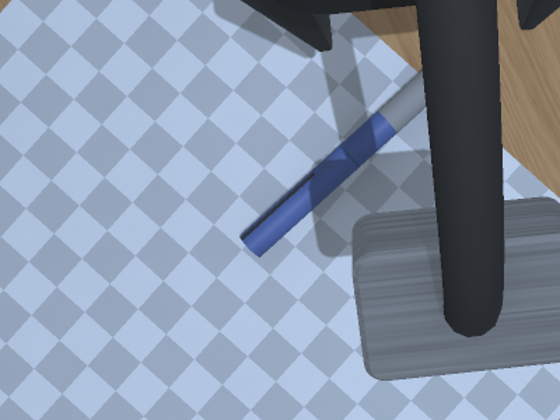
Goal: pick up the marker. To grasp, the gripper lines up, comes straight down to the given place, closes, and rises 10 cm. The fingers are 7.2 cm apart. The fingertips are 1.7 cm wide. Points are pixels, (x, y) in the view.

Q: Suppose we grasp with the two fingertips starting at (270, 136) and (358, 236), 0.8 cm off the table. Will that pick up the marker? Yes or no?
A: Yes
